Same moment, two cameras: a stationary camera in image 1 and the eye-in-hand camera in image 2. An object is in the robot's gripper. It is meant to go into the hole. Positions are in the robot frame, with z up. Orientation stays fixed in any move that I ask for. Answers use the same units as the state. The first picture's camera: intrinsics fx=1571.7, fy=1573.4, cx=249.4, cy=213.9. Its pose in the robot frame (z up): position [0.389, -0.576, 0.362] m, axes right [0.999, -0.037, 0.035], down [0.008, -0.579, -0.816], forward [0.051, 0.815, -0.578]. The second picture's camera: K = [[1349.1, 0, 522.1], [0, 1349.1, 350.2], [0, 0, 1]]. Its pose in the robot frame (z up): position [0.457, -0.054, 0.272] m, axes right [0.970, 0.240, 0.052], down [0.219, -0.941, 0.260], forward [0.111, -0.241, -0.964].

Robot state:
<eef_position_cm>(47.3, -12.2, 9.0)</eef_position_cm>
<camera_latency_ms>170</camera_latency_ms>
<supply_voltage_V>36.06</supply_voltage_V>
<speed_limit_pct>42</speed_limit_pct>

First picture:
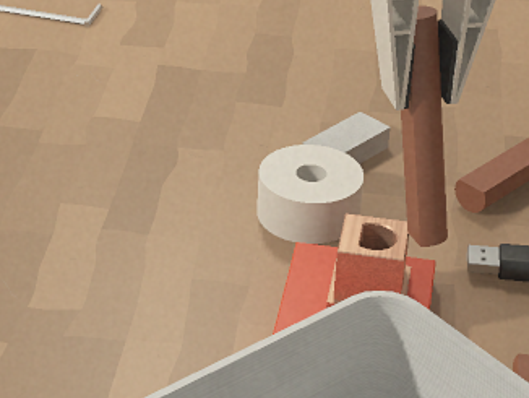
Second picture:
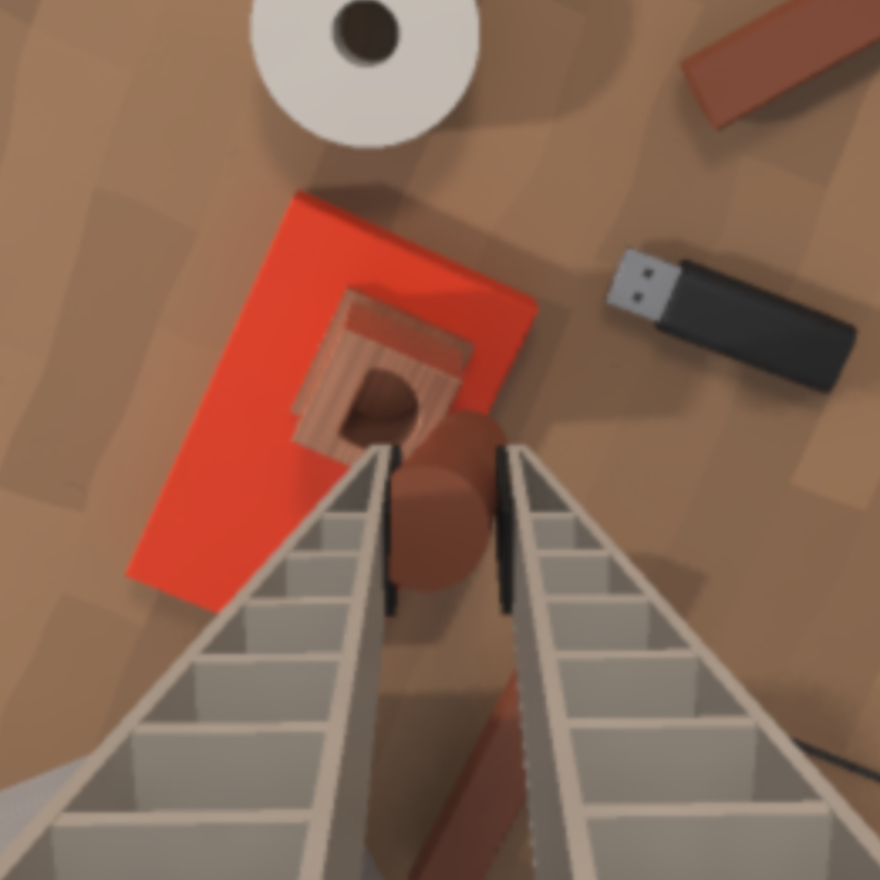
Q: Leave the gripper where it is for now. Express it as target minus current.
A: (0.0, 0.0, 0.0)
